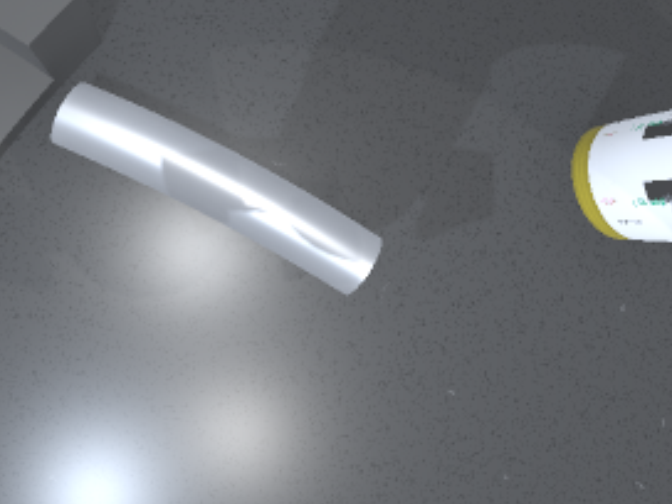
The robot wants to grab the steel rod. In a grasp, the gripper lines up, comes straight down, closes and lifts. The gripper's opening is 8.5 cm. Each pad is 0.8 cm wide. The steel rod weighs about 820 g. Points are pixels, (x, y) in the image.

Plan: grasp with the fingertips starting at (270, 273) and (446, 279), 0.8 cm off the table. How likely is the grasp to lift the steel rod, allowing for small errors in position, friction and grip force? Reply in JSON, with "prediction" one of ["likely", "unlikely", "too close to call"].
{"prediction": "unlikely"}
